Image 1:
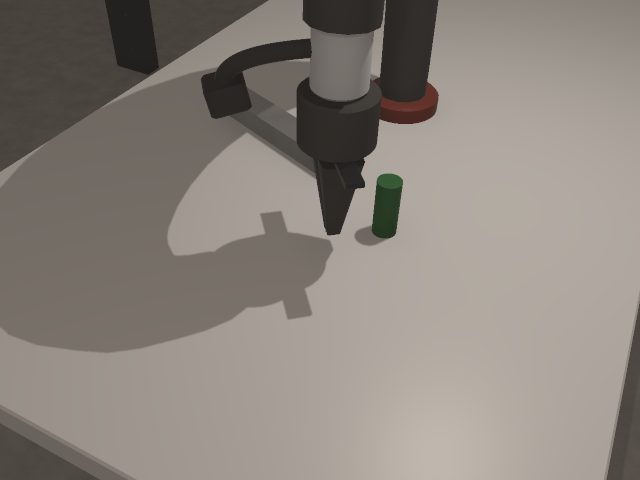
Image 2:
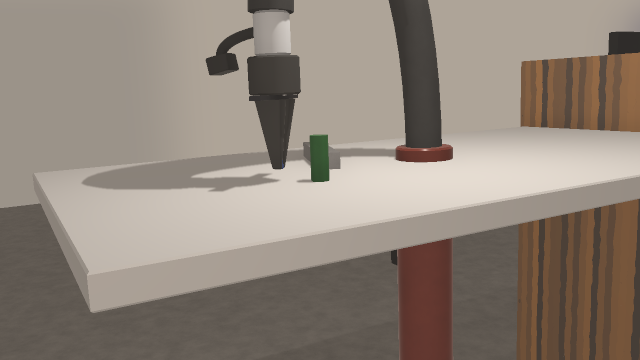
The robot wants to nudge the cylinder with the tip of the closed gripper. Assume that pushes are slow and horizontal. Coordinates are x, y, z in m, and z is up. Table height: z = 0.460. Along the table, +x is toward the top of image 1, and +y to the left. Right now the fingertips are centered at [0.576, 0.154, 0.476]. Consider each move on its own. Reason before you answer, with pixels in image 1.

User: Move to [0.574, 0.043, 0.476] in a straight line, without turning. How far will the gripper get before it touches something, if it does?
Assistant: Path of the gripper's tip: [332, 230] to [452, 234]
Height above the table: 0.016 m to 0.016 m
After 0.033 m, a finger hits the cylinder at [378, 183].
Answer: About 0.033 m

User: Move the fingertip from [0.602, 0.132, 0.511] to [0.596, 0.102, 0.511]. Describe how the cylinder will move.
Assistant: Center of mass: [386, 206]
Path: [357, 183] to [389, 187]
The push is 0.051 m up, and the edge of the base is 0.012 m past the center of mass.
Tipping takes table friction over about 0.2, and most tables have more.
Answer: It starts to tip over.

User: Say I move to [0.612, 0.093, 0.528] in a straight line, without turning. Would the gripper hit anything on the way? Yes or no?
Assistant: Path of the gripper's tip: [332, 230] to [400, 162]
Height above the table: 0.016 m to 0.068 m
After 0.046 m, a finger hits the cylinder at [377, 182].
Answer: Yes
